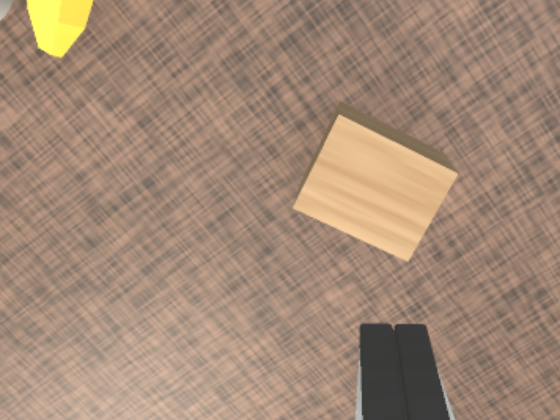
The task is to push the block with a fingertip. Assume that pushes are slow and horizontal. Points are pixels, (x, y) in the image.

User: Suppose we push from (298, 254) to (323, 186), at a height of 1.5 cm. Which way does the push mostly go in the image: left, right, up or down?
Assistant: up

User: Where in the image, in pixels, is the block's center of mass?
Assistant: (372, 178)

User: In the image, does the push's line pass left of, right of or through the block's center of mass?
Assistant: Left of it

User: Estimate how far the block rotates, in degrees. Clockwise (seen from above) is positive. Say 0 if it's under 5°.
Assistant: 24
